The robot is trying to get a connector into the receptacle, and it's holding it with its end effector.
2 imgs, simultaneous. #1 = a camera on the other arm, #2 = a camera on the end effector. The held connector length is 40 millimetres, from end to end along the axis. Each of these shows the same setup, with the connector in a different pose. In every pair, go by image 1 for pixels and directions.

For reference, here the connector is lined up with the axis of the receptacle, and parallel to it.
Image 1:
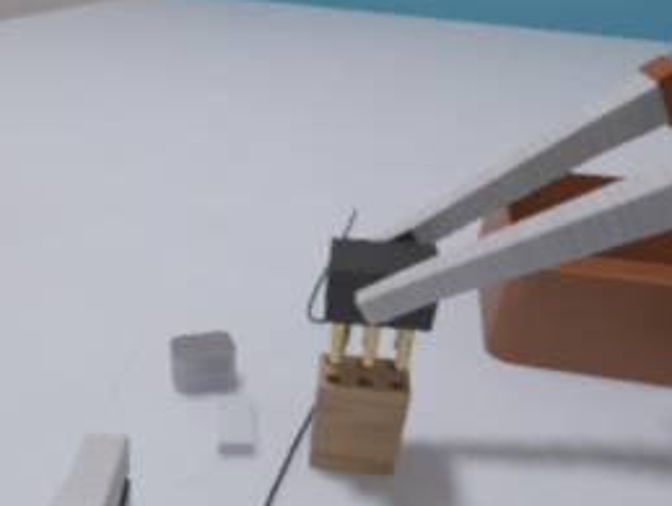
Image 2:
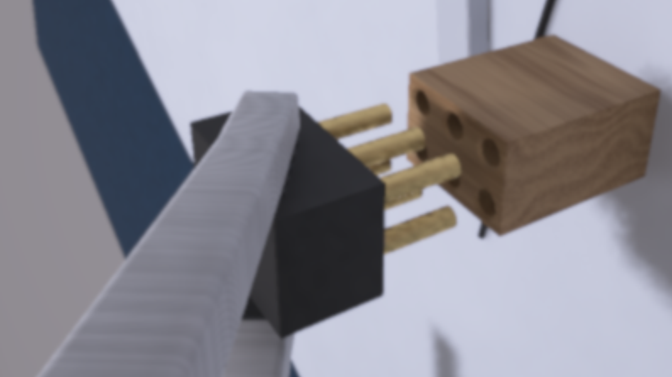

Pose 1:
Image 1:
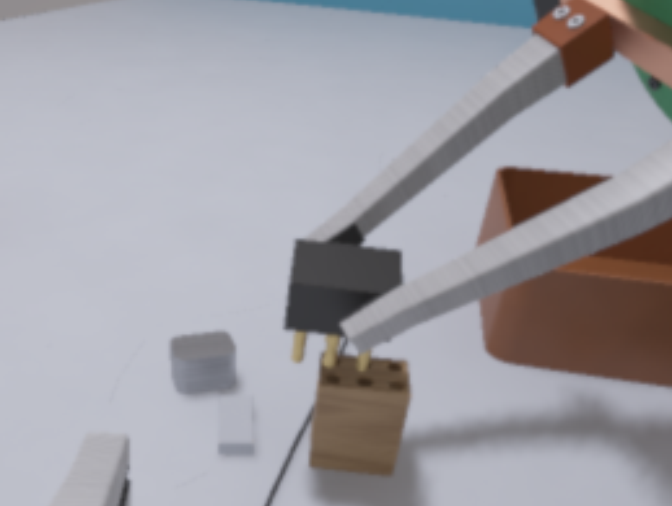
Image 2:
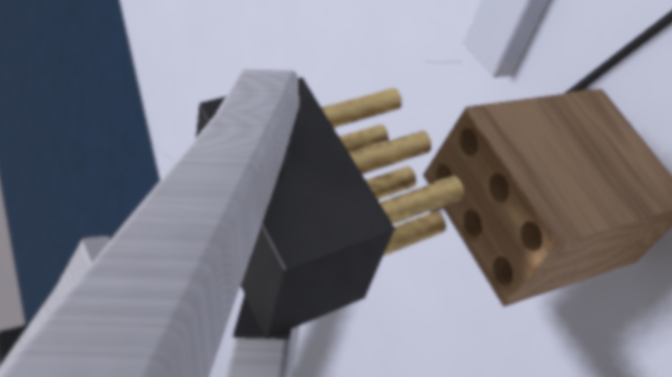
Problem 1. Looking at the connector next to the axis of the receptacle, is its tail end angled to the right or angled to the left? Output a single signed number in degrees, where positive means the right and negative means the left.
+3
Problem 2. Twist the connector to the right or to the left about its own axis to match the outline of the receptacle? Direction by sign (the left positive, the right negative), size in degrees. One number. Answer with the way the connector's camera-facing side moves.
0
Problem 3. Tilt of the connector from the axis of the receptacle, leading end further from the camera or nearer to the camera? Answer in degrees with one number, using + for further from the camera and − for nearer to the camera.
+10
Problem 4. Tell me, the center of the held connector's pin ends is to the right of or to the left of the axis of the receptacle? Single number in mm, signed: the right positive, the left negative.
-14.1
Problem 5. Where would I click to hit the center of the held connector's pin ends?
(330, 351)
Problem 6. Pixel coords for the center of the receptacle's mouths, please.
(364, 371)
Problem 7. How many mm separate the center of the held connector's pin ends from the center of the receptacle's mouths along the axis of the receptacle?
8.1 mm

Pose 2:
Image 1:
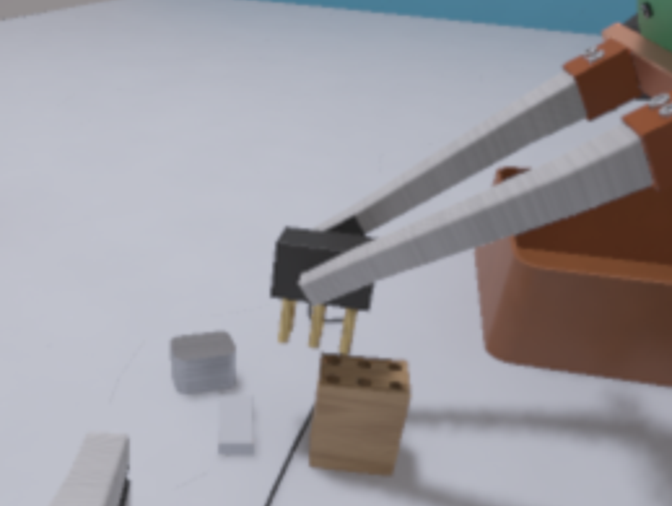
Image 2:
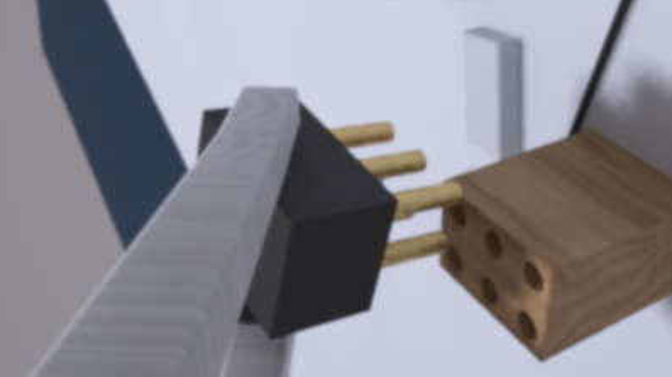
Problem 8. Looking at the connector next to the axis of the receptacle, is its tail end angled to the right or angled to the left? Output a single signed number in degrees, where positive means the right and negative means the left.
+1
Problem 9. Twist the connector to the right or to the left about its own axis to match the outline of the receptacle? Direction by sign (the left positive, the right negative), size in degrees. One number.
-5
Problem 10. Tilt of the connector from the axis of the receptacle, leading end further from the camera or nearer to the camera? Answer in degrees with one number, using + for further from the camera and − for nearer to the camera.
-10
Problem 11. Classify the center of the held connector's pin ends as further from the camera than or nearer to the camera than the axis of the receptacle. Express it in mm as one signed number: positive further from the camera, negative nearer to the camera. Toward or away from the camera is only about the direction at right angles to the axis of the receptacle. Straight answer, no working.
+9.1
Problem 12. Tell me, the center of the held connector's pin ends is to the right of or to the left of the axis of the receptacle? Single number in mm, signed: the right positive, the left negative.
-20.6
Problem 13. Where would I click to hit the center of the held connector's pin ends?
(315, 340)
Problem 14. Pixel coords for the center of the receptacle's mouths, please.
(364, 371)
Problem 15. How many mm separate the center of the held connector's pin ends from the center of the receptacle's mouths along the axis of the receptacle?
5.4 mm

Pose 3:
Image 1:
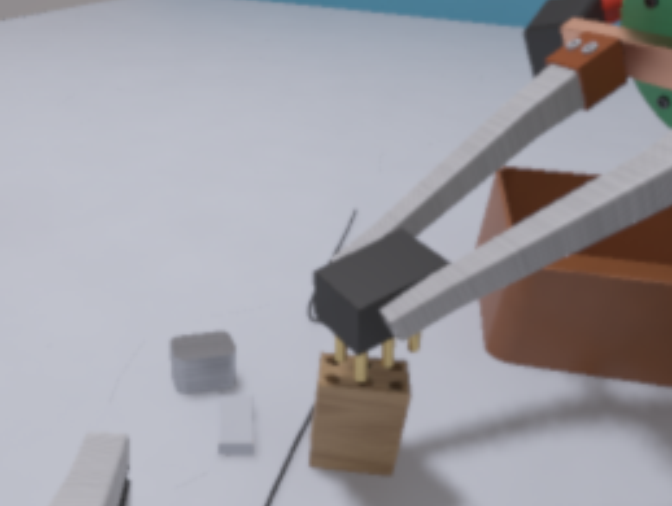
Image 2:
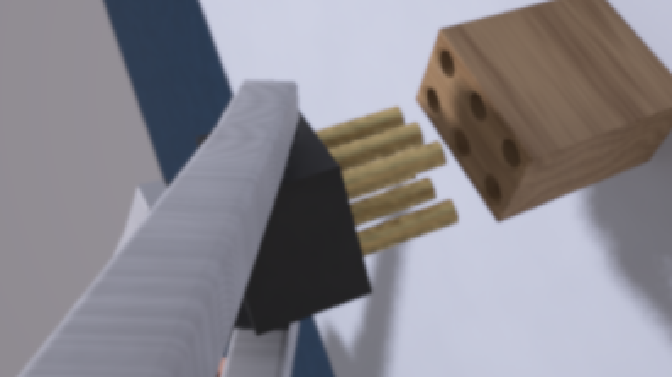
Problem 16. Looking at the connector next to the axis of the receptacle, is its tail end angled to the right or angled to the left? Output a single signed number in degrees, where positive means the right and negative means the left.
-5
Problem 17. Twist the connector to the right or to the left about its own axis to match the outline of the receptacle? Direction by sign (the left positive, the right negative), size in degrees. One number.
+37
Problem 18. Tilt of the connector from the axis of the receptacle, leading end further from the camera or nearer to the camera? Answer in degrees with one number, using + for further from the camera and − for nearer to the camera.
+12
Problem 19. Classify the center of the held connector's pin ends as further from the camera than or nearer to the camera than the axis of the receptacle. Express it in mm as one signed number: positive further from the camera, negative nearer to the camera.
-2.2
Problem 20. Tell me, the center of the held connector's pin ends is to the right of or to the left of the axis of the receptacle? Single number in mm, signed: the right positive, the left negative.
+3.3
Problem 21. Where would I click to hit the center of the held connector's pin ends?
(376, 352)
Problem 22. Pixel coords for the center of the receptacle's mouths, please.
(364, 371)
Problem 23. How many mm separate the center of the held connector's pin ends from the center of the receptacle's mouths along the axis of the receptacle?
11.0 mm

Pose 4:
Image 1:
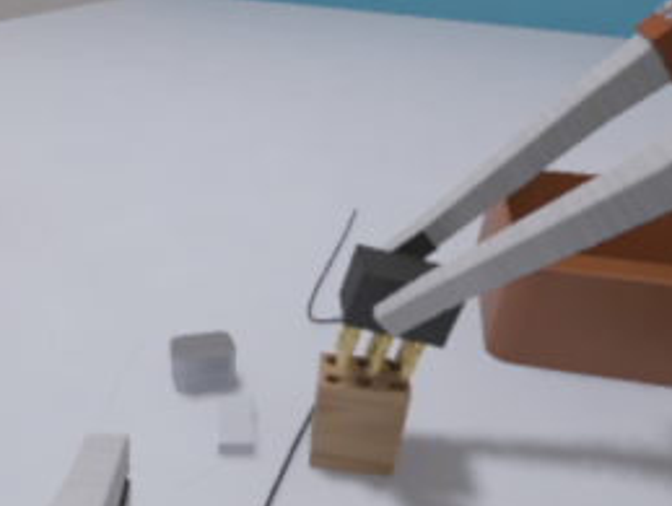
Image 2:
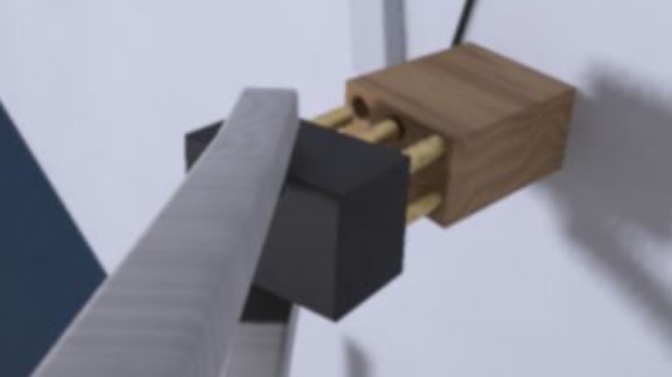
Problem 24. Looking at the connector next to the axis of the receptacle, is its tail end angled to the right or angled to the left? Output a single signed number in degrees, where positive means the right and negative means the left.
+11
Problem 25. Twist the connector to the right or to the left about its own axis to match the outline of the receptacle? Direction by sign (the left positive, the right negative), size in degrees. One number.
+4
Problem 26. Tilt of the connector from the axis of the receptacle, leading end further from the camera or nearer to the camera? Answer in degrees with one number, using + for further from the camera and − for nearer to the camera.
-5
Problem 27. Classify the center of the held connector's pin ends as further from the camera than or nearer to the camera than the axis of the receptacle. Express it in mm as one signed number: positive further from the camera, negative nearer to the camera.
+1.7
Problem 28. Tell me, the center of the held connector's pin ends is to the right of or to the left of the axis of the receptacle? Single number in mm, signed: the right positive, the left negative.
+1.8
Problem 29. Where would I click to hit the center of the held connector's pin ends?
(371, 363)
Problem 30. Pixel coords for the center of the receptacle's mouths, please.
(364, 371)
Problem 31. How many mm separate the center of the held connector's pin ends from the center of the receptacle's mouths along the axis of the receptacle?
3.3 mm
